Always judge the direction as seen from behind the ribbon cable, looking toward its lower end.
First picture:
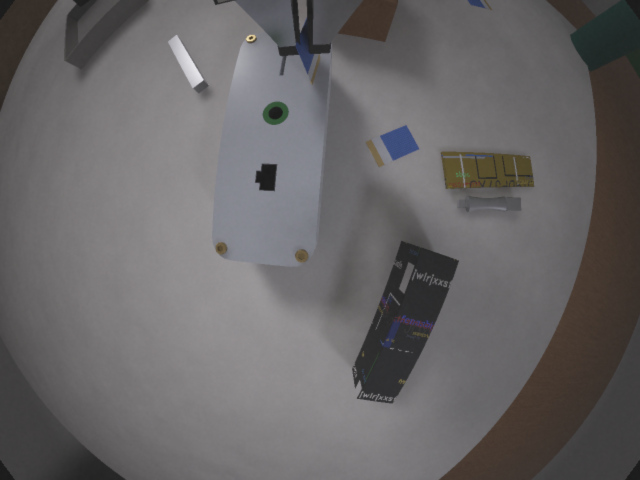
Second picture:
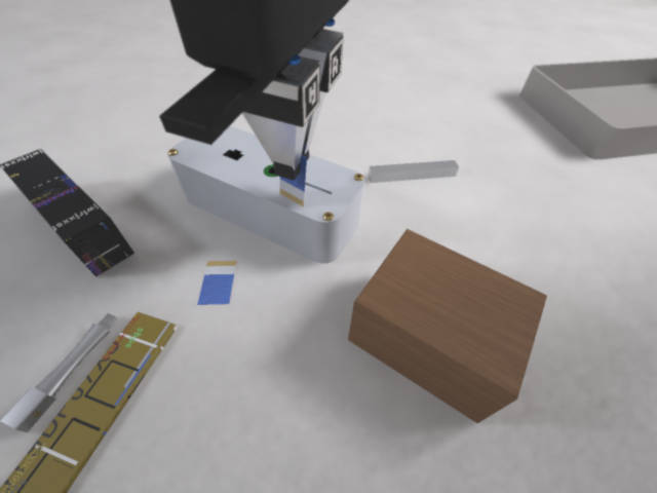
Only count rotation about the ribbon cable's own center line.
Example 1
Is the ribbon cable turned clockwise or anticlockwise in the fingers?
clockwise
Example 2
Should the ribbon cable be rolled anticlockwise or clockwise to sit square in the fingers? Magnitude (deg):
anticlockwise, 17°
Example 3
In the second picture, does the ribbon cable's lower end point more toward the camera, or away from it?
away
